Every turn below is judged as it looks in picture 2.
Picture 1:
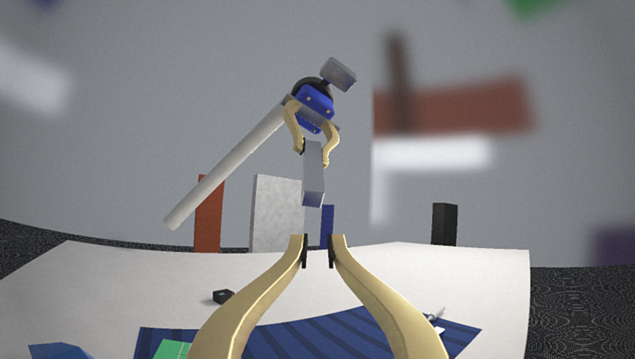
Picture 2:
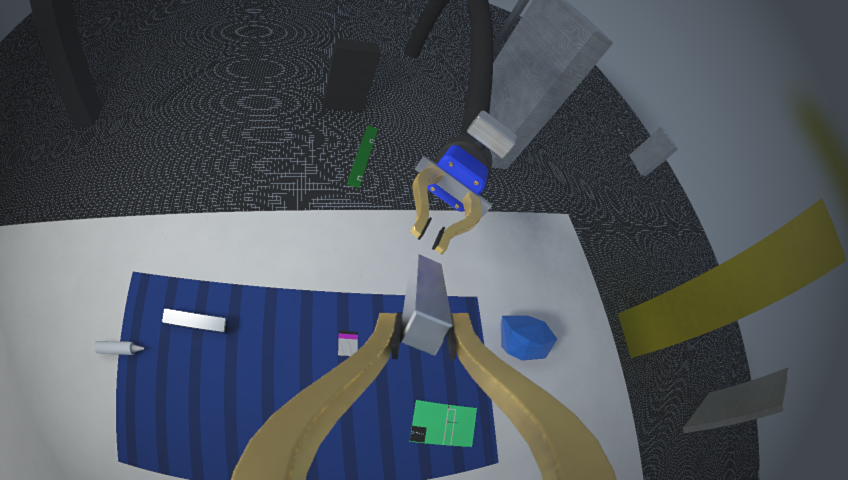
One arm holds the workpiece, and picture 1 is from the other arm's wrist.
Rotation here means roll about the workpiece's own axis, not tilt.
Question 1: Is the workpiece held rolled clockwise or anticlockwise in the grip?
Clockwise

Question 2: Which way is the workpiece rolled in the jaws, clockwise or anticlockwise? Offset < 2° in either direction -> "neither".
Clockwise
